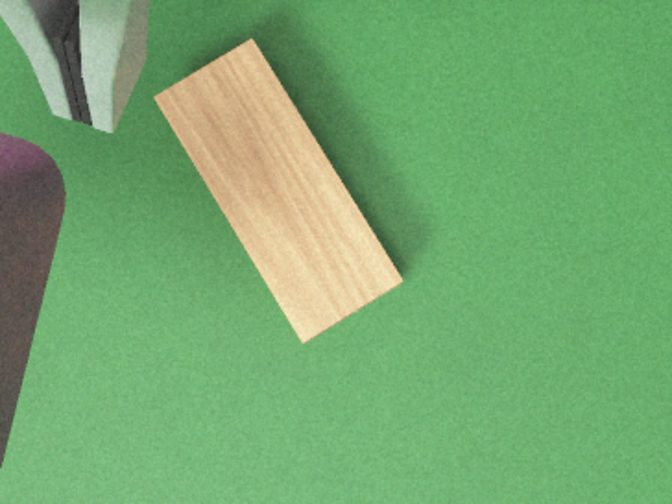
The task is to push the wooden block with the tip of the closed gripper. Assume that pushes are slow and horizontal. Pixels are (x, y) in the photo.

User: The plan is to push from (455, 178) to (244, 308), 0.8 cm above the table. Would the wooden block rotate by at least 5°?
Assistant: Yes
